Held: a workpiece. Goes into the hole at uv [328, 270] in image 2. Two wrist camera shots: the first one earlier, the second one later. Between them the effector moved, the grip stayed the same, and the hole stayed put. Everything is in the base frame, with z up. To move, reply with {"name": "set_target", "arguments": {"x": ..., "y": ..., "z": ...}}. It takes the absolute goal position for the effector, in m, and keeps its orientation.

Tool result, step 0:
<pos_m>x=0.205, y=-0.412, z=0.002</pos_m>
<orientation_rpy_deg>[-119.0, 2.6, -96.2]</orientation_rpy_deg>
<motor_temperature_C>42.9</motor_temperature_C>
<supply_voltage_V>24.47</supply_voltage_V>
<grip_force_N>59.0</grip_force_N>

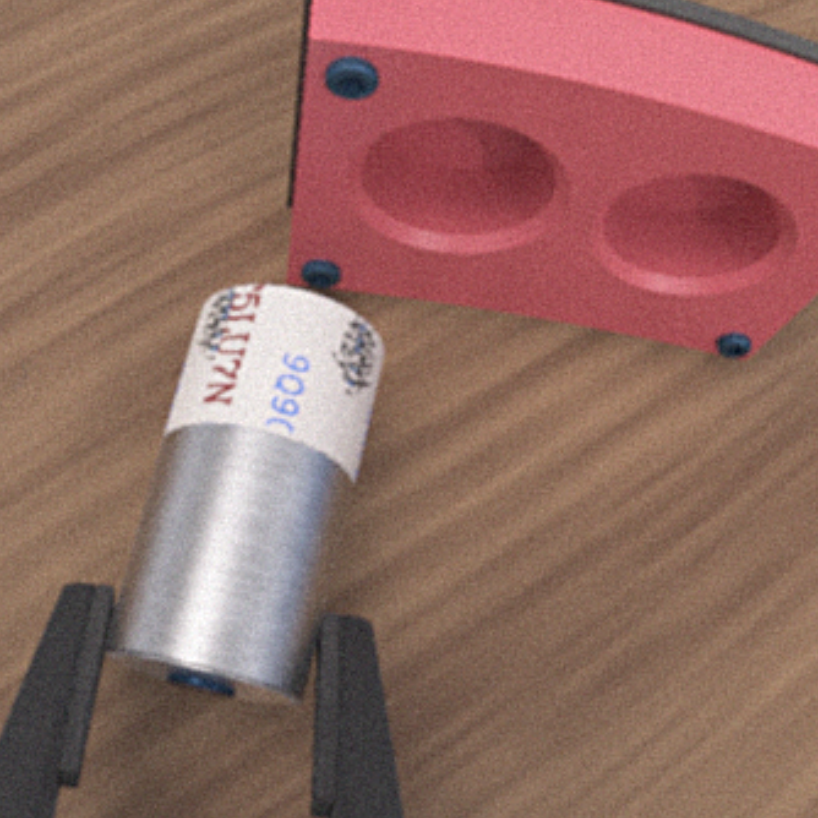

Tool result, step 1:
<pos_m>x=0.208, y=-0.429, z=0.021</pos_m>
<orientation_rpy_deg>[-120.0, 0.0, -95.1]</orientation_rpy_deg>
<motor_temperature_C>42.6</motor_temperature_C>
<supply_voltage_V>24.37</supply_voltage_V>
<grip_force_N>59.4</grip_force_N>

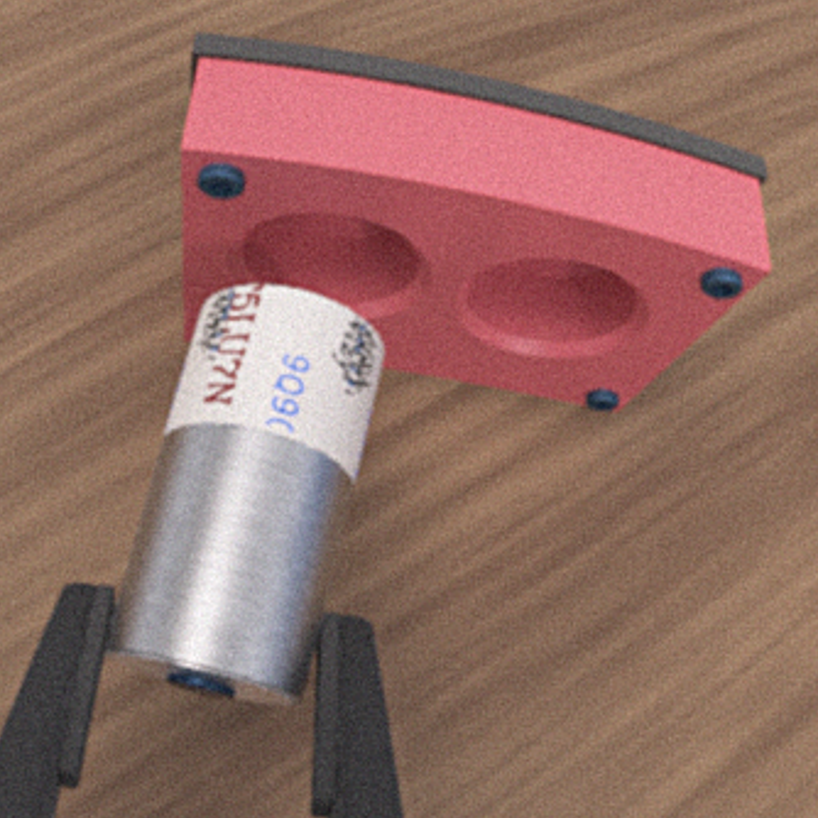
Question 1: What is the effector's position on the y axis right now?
-0.429 m
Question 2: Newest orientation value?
[-120.0, 0.0, -95.1]
